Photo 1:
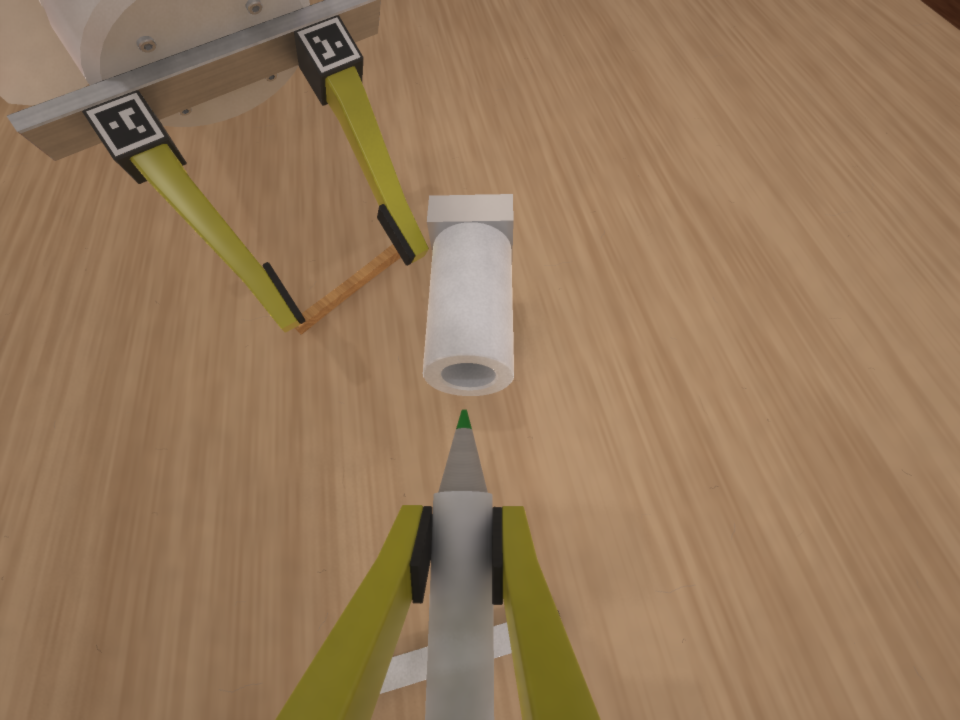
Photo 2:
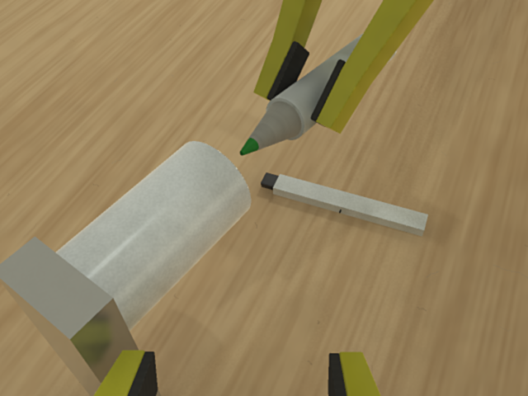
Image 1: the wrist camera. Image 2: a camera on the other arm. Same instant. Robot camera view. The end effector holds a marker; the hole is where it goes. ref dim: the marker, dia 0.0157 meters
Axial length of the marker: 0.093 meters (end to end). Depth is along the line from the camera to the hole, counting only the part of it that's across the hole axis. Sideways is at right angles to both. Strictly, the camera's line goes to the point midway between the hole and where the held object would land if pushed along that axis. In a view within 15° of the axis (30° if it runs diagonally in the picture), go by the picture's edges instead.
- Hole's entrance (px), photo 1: [468, 377]
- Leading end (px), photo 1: [464, 410]
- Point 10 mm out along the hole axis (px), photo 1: [467, 408]
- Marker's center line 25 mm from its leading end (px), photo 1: [462, 501]
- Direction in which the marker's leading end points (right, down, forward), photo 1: [0.00, -0.93, 0.38]
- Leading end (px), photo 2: [241, 153]
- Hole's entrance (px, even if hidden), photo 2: [216, 178]
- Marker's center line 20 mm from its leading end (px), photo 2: [278, 124]
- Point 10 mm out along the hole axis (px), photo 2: [237, 158]
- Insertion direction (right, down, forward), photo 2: [-0.61, 0.62, -0.50]
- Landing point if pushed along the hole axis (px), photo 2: [217, 175]
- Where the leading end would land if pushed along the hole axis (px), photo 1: [465, 374]

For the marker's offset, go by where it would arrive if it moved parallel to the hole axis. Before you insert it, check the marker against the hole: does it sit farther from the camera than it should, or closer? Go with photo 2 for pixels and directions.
Closer

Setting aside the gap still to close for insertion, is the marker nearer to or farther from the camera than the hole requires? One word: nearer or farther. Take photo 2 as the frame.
nearer

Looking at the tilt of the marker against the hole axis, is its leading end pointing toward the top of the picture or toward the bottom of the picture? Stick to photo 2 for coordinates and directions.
Up

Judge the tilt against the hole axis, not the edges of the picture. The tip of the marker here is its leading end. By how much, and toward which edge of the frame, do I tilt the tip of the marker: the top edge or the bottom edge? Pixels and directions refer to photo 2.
4° toward the bottom edge

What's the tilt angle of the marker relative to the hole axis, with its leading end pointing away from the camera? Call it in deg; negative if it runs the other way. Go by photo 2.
-6

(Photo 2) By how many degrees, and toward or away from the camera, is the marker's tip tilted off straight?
6 degrees, toward the camera.
